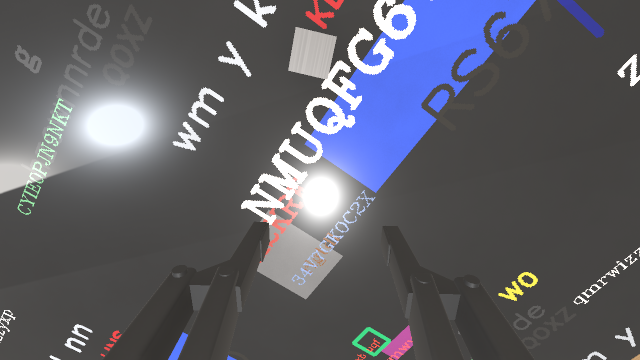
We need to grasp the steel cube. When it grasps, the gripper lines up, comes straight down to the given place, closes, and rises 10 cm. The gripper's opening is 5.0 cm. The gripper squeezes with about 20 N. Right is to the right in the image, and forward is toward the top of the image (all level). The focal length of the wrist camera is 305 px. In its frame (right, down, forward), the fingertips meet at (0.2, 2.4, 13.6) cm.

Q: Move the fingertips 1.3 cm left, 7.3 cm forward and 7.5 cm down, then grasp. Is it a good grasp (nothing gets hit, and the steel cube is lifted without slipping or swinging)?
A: Yes
